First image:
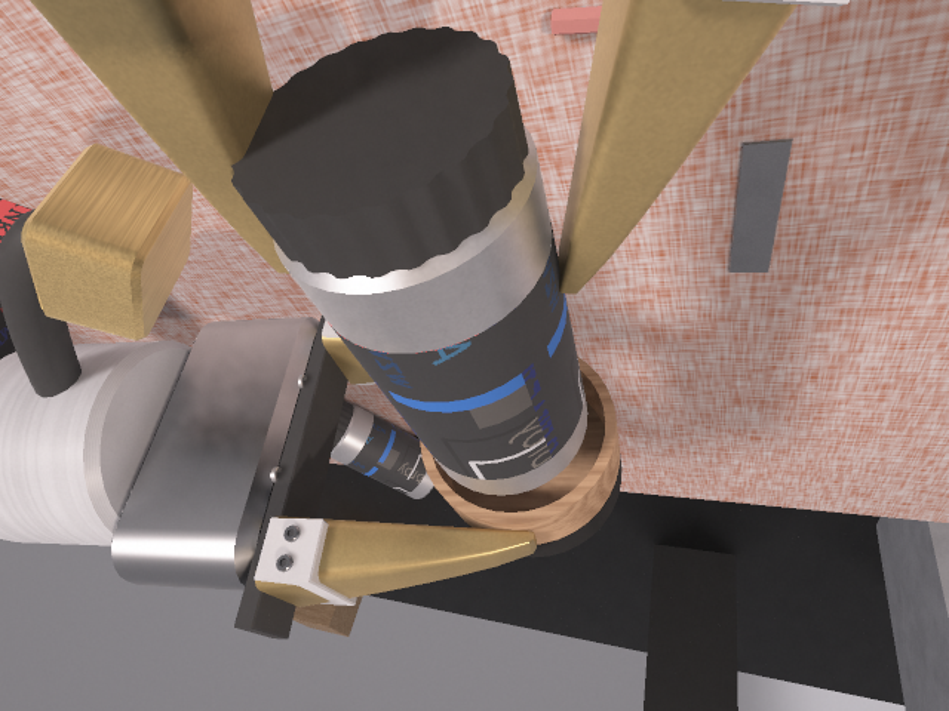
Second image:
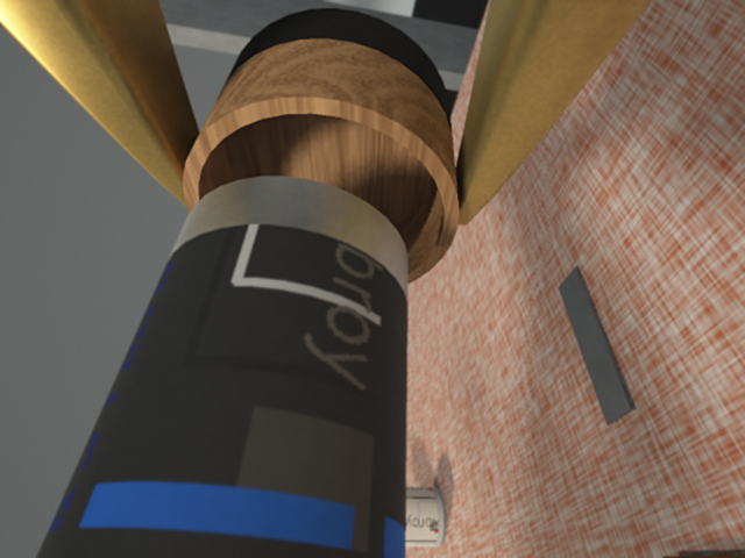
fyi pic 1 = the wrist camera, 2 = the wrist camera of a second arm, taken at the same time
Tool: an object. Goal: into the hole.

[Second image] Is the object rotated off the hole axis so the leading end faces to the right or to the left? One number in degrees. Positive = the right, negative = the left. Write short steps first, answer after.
Leading end at (299, 255)
50 mm back along its center line: (245, 518)
If it were straight, that would be at (245, 518)
The difference has a component of 0.0 px to the right
At about 7.06 px/mm, that's 0.0 / 7.06 = 0.0 mm
Its rear end leans asin(0.0 / 50) = 0° that way
Final answer: 0

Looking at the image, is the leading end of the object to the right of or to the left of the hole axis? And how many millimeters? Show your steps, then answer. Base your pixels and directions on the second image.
Leading end at (299, 255), hole at (322, 221)
Gap along the axis ≈ 10.3 mm
Pushed straight in, it lands at (307, 220)
Its miss has a component of 15.3 px to the left
Scale that way ≈ 4.44 px/mm
Offset = 15.3 / 4.44 = 3.4 mm
Final answer: Left, 3.4 mm

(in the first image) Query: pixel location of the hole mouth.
(514, 424)

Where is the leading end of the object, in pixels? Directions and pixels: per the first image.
(507, 420)

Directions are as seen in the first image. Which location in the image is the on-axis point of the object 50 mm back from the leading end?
(461, 319)

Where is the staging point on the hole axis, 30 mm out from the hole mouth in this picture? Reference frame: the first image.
(492, 375)

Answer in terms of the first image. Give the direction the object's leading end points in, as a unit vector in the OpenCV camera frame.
[0.25, 0.55, 0.80]

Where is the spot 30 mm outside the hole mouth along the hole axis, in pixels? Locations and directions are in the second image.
(302, 336)

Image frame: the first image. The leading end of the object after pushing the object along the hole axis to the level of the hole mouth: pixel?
(514, 435)

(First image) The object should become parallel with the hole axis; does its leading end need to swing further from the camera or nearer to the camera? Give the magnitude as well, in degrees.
0 degrees
